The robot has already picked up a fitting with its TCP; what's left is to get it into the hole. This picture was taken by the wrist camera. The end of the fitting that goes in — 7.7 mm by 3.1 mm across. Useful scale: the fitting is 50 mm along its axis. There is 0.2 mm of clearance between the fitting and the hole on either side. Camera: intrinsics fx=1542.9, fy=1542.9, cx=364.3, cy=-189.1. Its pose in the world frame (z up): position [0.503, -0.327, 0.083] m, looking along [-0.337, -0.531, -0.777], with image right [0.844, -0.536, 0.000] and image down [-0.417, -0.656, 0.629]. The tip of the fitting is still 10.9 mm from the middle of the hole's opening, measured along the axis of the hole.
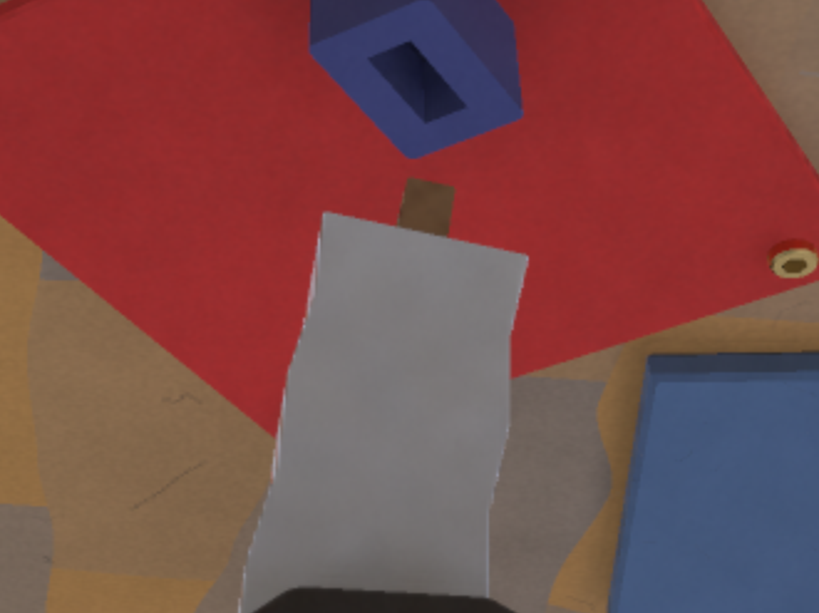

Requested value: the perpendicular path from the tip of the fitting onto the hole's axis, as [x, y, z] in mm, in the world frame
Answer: [-0.1, 0.0, 0.0]

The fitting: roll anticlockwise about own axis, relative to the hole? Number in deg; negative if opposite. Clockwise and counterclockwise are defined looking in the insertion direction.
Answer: -38

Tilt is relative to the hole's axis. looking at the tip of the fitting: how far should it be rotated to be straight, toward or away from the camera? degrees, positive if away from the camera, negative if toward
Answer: +5°

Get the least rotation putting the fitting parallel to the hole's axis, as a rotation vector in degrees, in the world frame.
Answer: [1, 11, 0]

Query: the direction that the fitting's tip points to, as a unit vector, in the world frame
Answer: [0.19, -0.02, -0.98]
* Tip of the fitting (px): (423, 211)
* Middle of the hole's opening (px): (418, 83)
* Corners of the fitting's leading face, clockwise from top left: (407, 174), (456, 185), (438, 246), (392, 236)
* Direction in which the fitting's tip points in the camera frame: [0.17, -0.69, 0.71]
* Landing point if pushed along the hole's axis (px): (418, 82)
